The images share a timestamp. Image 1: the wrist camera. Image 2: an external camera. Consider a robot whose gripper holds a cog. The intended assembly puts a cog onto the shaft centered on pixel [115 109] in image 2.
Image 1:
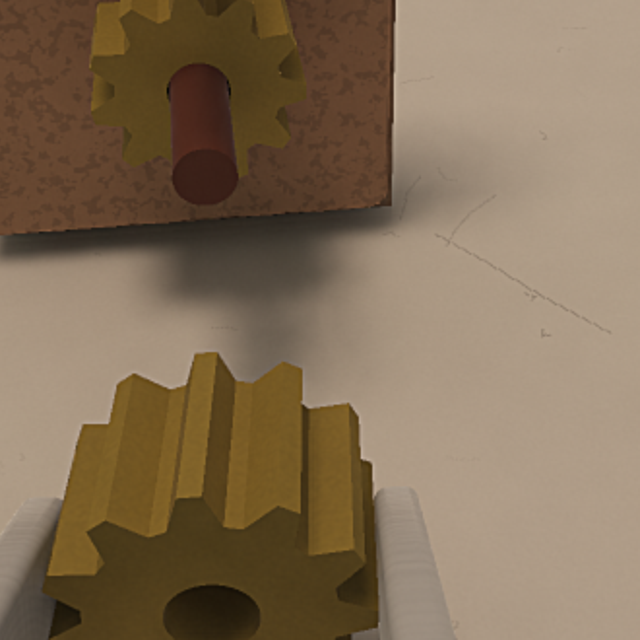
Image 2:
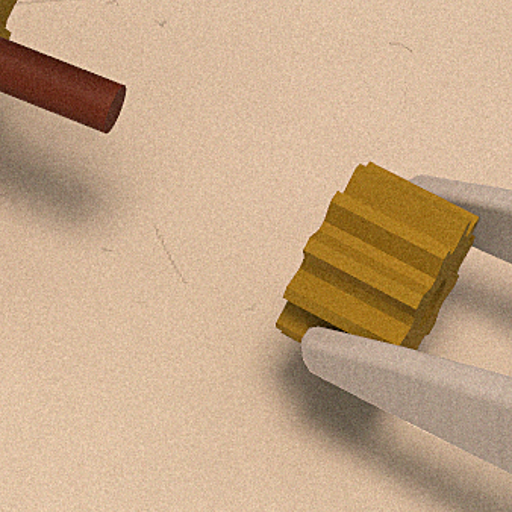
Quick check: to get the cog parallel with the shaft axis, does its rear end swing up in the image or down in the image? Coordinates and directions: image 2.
up
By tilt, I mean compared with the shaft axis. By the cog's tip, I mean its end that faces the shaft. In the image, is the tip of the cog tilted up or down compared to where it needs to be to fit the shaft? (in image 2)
up
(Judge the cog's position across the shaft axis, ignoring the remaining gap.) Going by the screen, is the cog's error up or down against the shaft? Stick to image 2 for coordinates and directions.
The error is down on the screen.
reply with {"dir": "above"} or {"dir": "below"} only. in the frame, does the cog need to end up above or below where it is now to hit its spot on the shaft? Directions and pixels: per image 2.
{"dir": "above"}
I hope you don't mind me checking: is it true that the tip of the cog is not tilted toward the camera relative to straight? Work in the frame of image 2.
Yes
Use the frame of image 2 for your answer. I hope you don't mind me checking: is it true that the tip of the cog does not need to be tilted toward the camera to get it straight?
No
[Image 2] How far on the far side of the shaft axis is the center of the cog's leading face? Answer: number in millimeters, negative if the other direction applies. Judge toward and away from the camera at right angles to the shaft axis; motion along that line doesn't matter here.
13
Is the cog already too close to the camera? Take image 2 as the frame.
No
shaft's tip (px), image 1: [205, 177]
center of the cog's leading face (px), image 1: [225, 466]
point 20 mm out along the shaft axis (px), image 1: [210, 251]
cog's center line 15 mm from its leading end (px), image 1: [217, 561]
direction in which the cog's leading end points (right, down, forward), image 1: [-0.07, -0.51, 0.86]
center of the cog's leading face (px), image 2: [323, 246]
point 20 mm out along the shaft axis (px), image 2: [213, 148]
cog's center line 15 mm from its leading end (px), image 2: [394, 284]
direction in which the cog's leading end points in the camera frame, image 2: [-0.85, -0.44, 0.29]
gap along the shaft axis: 44 mm
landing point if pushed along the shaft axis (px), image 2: [110, 161]
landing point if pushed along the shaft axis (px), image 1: [210, 267]
